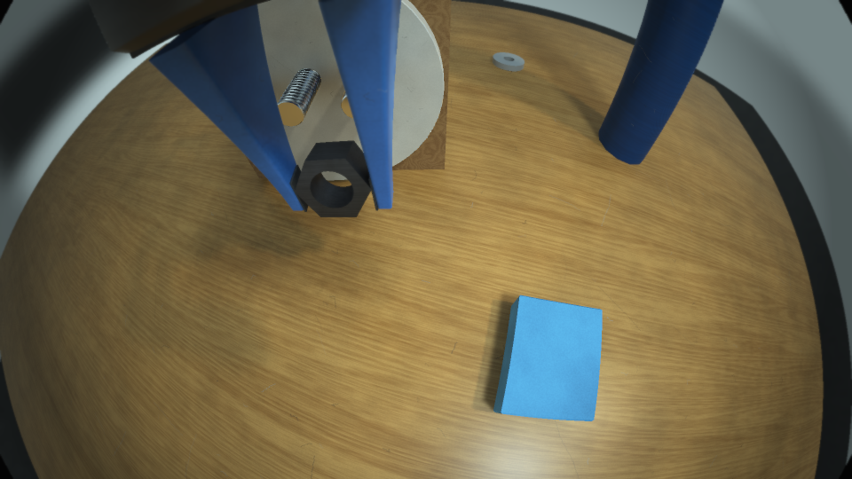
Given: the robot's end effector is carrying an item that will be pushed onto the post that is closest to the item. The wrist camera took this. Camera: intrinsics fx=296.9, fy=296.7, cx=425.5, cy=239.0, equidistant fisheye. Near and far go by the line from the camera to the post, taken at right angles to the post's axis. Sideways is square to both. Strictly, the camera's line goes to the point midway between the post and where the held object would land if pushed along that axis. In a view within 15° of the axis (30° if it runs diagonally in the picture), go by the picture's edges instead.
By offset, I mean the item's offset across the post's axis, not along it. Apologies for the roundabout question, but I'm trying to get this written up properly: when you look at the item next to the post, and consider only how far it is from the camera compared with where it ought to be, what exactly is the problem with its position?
It's too far from the camera
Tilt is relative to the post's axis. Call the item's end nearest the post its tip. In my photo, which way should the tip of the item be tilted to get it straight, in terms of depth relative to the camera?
Toward the camera
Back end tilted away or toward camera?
toward
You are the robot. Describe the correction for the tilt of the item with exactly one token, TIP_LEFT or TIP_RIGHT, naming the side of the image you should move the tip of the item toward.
TIP_LEFT
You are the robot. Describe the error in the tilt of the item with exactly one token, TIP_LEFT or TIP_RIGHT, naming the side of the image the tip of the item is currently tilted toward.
TIP_RIGHT
